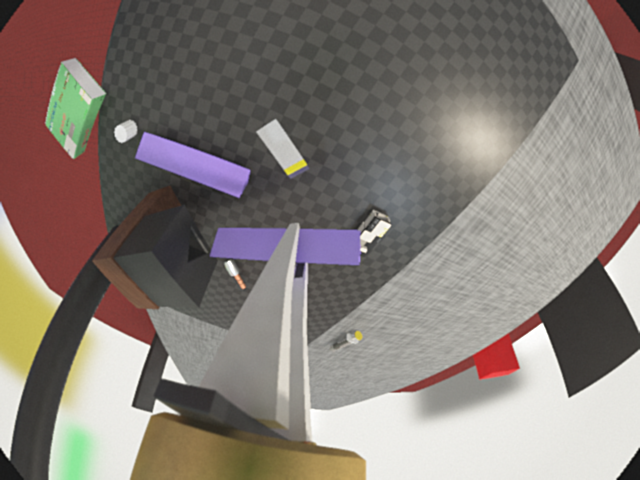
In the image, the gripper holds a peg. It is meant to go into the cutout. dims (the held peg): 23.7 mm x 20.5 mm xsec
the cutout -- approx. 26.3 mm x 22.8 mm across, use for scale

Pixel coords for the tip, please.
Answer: [218, 245]

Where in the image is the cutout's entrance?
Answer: [196, 247]

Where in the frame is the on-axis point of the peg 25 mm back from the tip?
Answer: [246, 247]

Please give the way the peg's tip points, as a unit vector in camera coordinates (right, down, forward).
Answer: [-0.98, -0.03, 0.18]

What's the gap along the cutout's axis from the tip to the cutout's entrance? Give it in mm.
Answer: 17.8 mm

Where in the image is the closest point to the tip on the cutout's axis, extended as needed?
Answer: [214, 244]

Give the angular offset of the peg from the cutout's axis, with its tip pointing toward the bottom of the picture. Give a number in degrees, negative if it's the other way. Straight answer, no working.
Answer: -8

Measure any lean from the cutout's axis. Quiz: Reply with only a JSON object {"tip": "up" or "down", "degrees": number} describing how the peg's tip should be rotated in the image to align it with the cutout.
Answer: {"tip": "down", "degrees": 8}

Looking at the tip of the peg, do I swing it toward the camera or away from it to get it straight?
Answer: Toward

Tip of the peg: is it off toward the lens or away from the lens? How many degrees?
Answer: Away from the lens, 3°

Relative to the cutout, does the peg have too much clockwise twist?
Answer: Yes.

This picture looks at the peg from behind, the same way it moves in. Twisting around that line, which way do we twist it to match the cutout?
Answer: Counterclockwise.

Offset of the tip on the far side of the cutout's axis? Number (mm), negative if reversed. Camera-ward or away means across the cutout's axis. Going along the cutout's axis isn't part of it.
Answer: +6.2

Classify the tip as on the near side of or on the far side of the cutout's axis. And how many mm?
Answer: 6.2 mm to the far side
